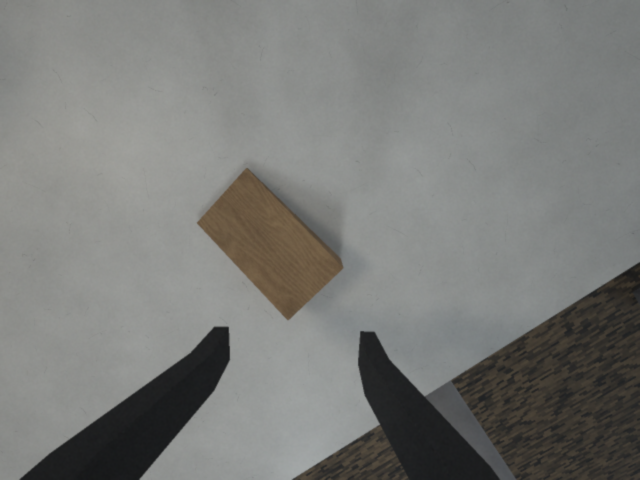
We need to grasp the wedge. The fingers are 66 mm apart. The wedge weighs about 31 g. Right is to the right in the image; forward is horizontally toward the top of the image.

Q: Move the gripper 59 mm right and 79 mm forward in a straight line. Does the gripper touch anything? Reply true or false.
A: false
